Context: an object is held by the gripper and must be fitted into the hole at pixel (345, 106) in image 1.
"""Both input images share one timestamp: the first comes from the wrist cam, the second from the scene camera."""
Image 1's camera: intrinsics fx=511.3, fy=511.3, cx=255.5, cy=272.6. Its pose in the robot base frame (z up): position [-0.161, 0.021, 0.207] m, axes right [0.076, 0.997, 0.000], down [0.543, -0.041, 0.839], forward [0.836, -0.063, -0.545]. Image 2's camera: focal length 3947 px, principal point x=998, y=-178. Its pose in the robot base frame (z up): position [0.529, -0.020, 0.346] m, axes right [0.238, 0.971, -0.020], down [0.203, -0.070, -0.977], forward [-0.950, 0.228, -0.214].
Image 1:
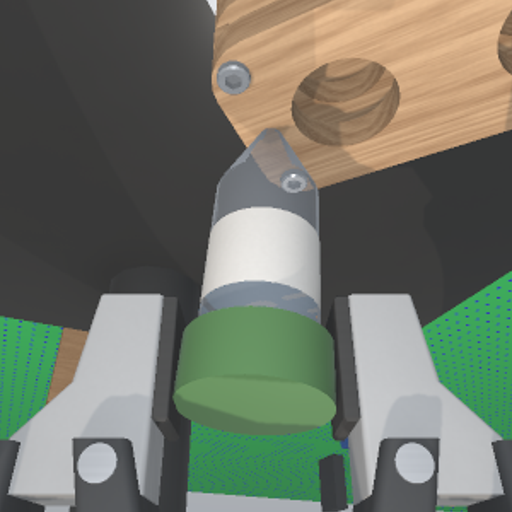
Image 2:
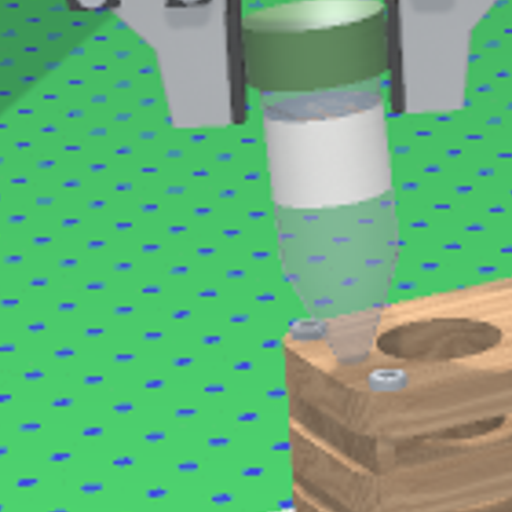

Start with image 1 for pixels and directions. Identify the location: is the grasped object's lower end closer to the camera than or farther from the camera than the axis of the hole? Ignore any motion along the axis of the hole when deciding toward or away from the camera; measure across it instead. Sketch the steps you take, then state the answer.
Image 1: tip at x=271, y=137, hole at x=345, y=106
Image 2: tip at x=353, y=359, hole at x=439, y=339
Let g be the gap along the axis, d the offset away from image 1's camera, and s the offset to the right in image 1
s ≈ -15.1 mm
In image 1 it looks 3.1 mm out along the axis: 0.64 g + 0.76 d + 0.09 s = 3.1
In image 2 it looks -2.3 mm out along the axis: 0.94 g - 0.33 d + 0.05 s = -2.3
Solving: g = 0.3 mm, d = 5.6 mm
Answer: farther
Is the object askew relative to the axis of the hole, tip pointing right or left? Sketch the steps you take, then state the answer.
Tip at x=271, y=137
50 mm back along its center line: x=257, y=358
If it were straight, that would be at x=276, y=365
The difference has a component of 17.1 px left
At about 6.6 px/mm, that's 17.1 / 6.6 = 2.6 mm
Its rear end leans asin(2.6 / 50) = 3° that way, so its tip points right
Answer: right
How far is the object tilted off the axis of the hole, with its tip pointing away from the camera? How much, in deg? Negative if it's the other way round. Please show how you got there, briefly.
If it were straight, the object would be seen about 42° from end-on
It's seen about 40° from end-on
Its rear end leans 42 - 40 = 2° closer to the camera, so its tip points farther from the camera
Answer: 2
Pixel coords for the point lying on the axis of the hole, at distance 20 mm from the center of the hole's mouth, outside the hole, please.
x=356, y=182
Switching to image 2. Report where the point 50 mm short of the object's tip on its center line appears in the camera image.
x=317, y=61
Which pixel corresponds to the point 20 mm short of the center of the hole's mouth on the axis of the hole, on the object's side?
x=433, y=223
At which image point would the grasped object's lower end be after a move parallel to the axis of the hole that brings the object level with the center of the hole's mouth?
x=353, y=361
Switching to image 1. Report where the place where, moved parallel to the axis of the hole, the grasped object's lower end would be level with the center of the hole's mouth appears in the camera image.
x=271, y=136
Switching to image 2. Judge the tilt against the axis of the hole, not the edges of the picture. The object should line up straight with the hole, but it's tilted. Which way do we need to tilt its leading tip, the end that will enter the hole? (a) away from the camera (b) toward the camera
a
